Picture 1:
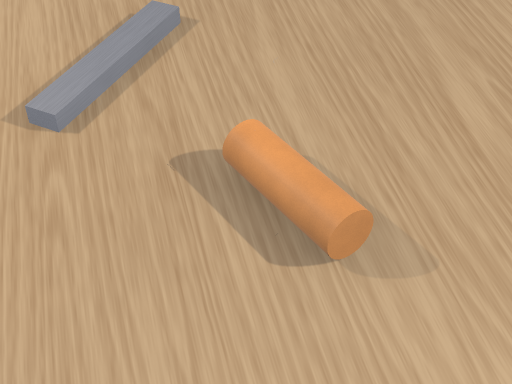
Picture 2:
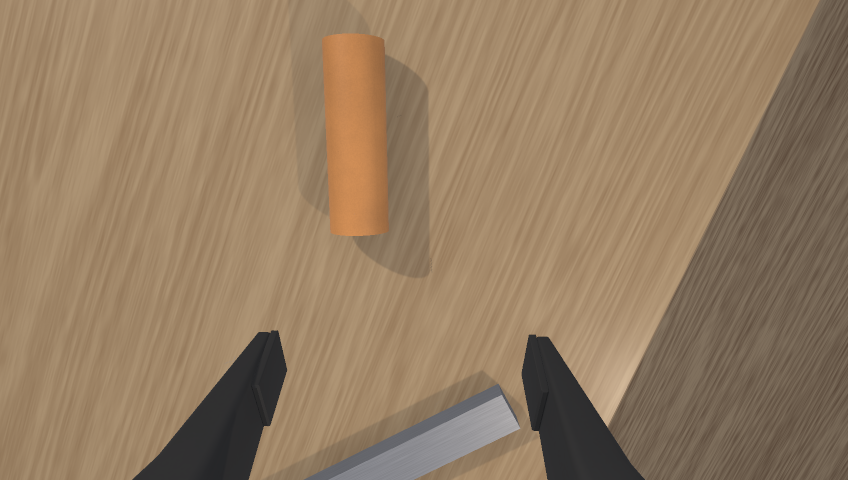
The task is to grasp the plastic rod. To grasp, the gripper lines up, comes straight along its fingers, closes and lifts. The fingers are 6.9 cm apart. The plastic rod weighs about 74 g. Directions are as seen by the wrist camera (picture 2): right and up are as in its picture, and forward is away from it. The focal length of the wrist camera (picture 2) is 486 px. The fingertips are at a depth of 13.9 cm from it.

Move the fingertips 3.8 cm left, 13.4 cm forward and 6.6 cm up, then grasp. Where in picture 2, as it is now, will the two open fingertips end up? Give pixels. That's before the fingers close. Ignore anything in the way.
(284, 178) and (407, 180)

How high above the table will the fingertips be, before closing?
0.9 cm

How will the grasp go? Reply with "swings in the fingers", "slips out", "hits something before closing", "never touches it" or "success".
success
